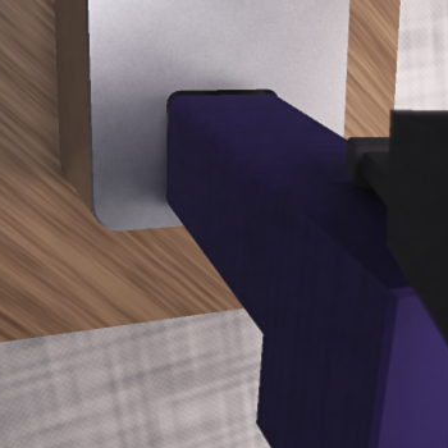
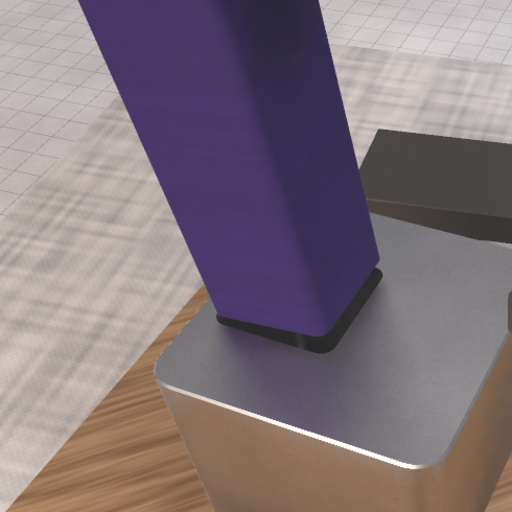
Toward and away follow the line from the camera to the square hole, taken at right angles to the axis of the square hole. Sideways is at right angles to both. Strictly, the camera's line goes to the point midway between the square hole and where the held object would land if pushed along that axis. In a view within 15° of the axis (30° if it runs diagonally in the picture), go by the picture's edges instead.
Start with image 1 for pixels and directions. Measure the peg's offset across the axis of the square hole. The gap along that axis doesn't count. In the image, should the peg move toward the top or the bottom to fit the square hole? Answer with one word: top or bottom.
top

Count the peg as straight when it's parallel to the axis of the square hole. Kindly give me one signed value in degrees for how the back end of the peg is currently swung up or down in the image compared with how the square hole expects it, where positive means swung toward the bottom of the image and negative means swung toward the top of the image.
+6°

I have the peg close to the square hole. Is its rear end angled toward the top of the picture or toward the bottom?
Bottom

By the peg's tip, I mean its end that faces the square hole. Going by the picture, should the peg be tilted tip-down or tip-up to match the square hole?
tip-down

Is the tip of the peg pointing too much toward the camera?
Yes

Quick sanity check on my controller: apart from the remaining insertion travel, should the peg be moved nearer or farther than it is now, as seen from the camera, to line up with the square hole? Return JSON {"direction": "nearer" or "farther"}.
{"direction": "farther"}

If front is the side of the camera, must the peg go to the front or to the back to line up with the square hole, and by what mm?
To the back, 0.6 mm.

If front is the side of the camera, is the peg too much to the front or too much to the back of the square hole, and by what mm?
Too much to the front, 0.6 mm.
